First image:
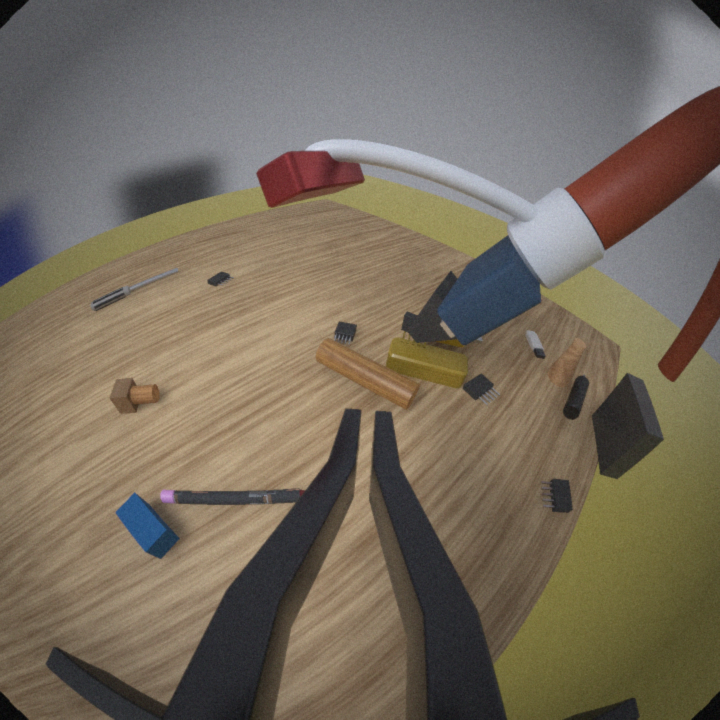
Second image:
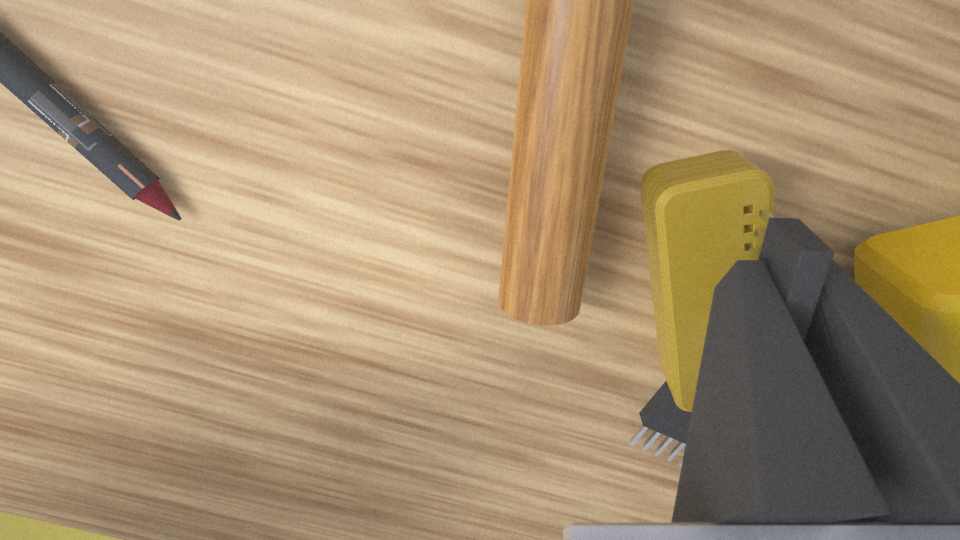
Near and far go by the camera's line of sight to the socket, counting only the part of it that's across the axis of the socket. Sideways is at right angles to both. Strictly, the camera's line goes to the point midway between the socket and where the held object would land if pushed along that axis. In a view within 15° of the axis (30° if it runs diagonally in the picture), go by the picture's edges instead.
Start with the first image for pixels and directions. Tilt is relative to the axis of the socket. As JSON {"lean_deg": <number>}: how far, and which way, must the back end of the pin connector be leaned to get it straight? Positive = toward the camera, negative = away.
{"lean_deg": -3}

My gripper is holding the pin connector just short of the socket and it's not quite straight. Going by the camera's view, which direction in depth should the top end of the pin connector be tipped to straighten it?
Away from the camera

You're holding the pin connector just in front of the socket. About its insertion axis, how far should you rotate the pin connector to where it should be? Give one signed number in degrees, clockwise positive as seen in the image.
-14°

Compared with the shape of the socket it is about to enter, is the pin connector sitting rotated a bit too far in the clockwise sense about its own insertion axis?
Yes

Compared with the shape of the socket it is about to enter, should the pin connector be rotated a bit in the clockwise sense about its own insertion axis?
No
